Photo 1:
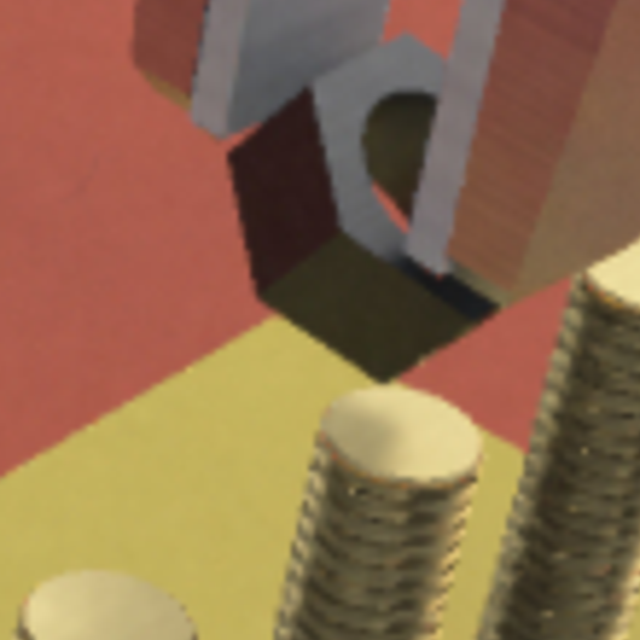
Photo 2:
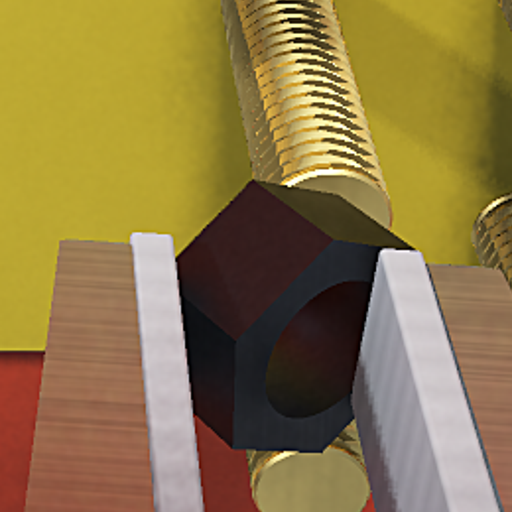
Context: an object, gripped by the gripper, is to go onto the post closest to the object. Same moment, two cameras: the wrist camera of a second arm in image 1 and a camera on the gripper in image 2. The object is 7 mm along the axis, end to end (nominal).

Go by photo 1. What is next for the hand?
Swing the object's tail end 29 degrees left and 18 degrees to the far side, pivoting on its leading end. Shift the object 4 mm right and 4 mm to the near side. Then slide it straight on.
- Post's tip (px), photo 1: (403, 432)
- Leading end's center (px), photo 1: (347, 246)
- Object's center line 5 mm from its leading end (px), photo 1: (414, 194)
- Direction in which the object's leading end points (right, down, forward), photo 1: [-0.50, 0.36, 0.79]
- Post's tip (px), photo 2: (328, 223)
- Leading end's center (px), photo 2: (245, 283)
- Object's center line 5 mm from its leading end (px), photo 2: (305, 331)
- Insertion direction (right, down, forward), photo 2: [0.06, -0.47, 0.88]
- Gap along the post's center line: 7 mm
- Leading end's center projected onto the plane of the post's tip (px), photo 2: (233, 209)
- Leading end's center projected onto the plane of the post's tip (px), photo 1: (320, 369)

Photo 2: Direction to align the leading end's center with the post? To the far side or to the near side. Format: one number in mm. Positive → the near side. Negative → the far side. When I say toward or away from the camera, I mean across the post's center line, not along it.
-2
